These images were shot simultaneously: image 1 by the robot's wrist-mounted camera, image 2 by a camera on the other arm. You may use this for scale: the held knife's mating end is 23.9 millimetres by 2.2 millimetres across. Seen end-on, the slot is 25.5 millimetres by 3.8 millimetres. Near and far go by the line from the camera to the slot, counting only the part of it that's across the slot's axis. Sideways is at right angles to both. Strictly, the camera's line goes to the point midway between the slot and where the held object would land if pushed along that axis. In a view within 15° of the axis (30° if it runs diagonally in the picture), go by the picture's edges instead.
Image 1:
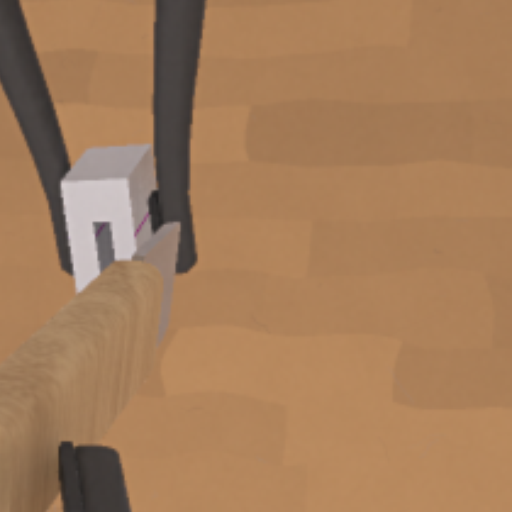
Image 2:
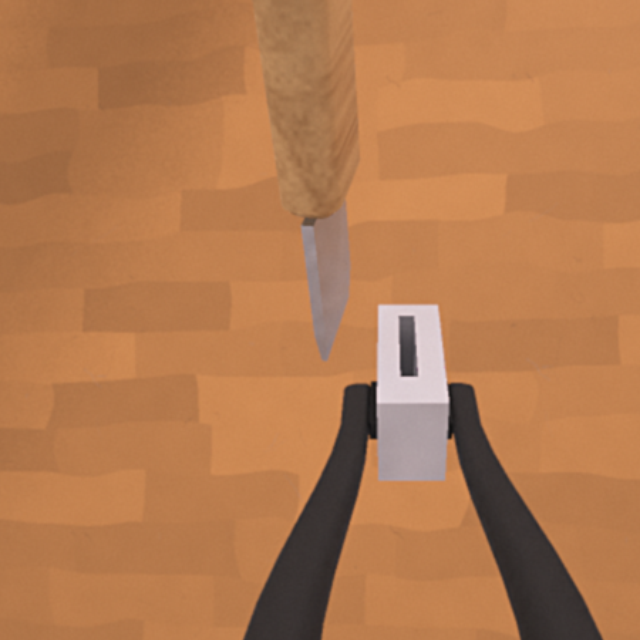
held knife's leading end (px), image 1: (172, 273)
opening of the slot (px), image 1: (109, 277)
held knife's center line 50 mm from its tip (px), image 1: (108, 344)
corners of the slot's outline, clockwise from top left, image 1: (92, 222), (110, 221), (124, 330), (107, 330)
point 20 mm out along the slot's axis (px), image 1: (83, 317)
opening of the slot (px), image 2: (407, 344)
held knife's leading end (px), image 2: (336, 327)
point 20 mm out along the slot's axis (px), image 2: (408, 263)
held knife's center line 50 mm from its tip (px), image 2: (315, 104)
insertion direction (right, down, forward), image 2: [0.01, 0.82, 0.58]
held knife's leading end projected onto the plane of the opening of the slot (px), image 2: (337, 353)
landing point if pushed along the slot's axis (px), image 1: (179, 260)
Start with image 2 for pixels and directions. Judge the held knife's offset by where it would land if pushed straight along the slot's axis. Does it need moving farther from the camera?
Yes.
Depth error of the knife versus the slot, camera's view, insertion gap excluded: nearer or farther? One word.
nearer
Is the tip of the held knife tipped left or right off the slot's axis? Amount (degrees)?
right, 1.2°
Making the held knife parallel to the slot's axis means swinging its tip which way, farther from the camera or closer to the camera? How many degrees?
closer, 9.9°
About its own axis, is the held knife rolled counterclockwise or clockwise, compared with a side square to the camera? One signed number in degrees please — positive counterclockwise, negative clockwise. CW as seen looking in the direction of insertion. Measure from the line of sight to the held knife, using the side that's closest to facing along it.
-16.3
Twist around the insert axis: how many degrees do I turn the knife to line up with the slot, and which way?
10.3°, counterclockwise
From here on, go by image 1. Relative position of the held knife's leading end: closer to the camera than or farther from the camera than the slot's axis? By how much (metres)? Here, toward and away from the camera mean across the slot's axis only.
closer, 0.012 m
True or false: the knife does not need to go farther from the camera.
False
